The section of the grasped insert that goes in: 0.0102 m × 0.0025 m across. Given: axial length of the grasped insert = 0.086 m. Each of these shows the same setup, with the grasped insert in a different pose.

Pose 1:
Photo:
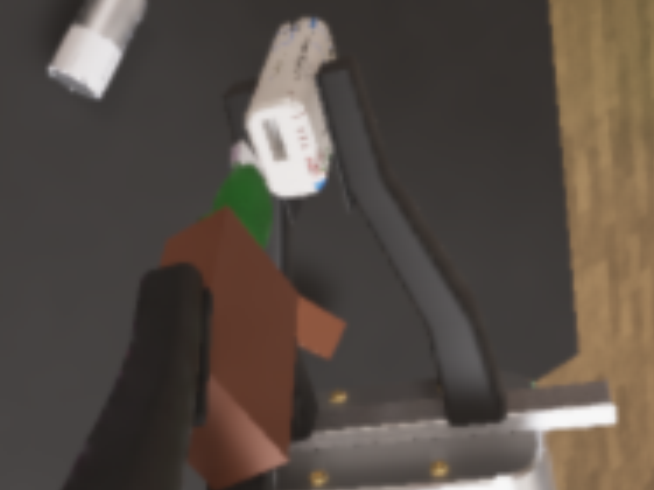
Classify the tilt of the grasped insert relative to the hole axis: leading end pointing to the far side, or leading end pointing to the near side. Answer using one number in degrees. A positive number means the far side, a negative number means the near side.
+3
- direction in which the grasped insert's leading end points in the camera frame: [0.10, -0.58, 0.81]

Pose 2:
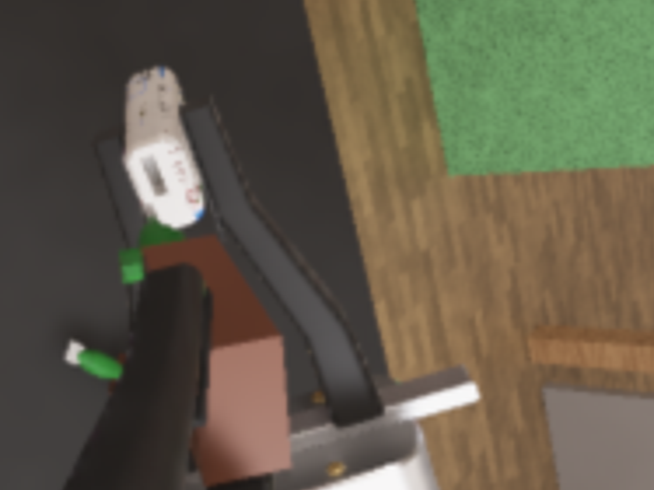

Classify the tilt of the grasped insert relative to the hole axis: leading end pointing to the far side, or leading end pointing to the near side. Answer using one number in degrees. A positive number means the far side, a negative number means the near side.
+9
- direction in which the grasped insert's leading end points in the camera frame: [-0.23, -0.39, 0.89]

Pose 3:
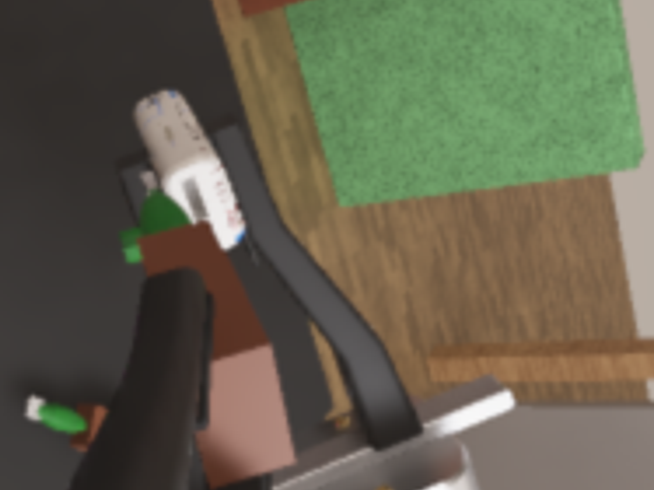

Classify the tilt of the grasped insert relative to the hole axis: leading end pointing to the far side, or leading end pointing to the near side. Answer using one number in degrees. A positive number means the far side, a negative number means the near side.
0
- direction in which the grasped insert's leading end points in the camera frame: [-0.22, -0.48, 0.85]

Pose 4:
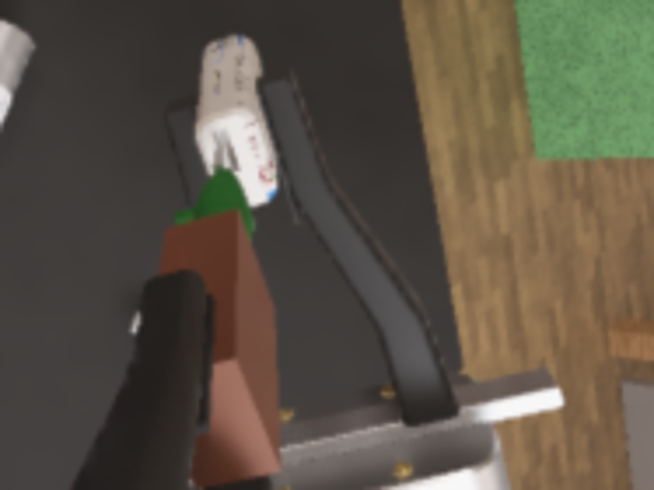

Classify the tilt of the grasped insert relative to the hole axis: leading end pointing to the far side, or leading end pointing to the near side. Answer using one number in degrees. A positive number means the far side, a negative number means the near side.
0
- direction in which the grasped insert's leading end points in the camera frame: [0.02, -0.56, 0.83]

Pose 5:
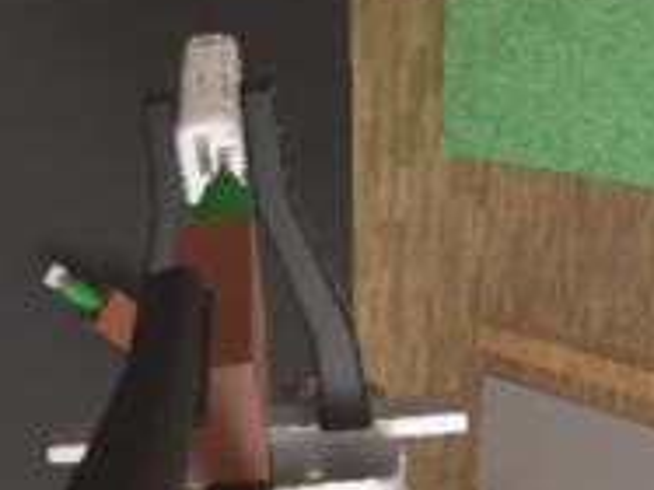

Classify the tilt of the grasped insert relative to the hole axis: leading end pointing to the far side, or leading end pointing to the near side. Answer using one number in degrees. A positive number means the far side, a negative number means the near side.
+3
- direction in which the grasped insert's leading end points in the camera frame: [0.02, -0.56, 0.83]

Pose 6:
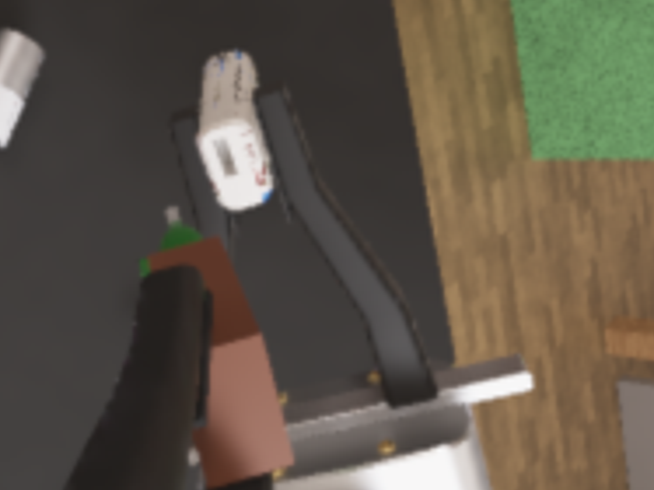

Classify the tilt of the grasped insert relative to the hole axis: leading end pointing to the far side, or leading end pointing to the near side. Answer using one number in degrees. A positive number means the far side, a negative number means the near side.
+13
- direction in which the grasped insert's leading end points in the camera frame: [-0.14, -0.38, 0.91]

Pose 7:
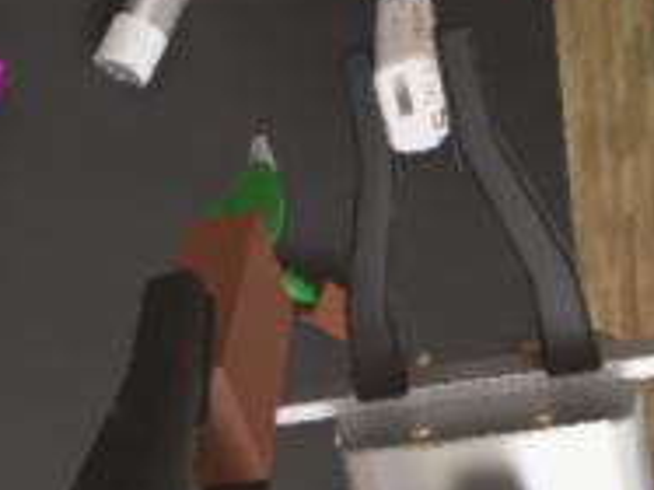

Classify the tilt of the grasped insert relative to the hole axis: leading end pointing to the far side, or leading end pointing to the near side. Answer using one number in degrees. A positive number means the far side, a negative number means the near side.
0
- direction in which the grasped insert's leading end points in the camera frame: [0.15, -0.59, 0.79]

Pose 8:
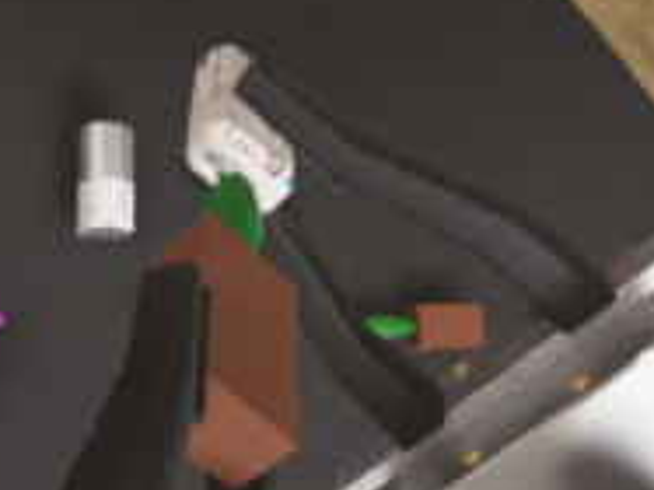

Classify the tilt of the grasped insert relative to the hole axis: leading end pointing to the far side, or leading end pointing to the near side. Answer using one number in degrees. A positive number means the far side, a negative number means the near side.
+1
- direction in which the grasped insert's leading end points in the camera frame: [0.06, -0.55, 0.83]
